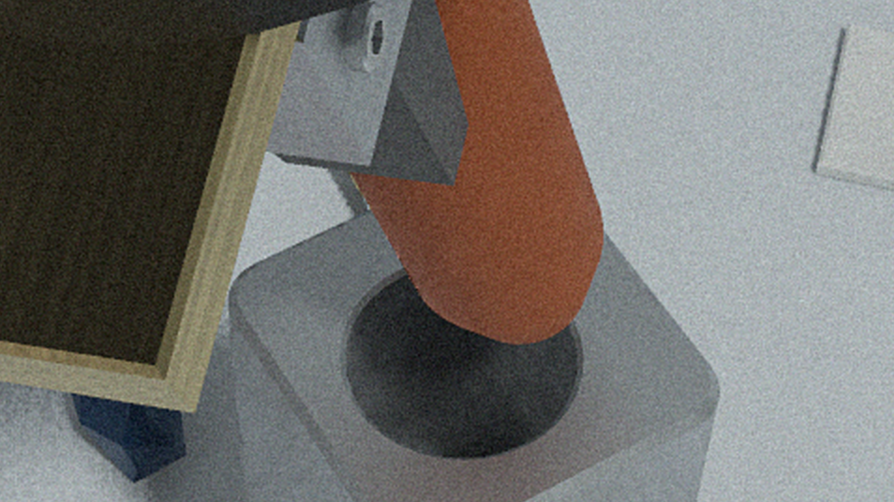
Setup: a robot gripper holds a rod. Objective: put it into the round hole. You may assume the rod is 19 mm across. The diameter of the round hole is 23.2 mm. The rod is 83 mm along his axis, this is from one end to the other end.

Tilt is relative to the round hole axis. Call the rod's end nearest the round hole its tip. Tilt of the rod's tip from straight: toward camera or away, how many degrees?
Away, 14°
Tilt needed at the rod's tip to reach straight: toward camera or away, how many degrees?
Toward, 14°
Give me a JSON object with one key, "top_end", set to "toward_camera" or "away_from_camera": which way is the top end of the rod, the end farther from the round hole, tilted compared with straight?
{"top_end": "toward_camera"}
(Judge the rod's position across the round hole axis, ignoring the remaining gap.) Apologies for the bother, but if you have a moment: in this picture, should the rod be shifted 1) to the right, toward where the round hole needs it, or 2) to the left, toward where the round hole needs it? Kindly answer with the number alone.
2
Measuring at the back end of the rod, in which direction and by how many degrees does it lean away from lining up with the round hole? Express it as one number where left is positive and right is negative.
+11°
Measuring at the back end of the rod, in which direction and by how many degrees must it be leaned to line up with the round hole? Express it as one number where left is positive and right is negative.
-11°
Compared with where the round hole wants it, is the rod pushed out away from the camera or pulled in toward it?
Pushed out
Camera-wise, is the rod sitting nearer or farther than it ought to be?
farther
